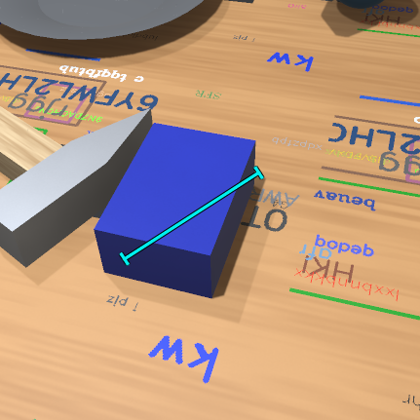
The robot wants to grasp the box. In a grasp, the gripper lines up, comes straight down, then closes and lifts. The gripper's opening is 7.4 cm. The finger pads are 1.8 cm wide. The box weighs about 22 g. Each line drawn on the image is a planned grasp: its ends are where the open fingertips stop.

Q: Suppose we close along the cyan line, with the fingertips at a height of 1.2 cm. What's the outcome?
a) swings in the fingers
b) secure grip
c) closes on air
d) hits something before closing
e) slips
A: d
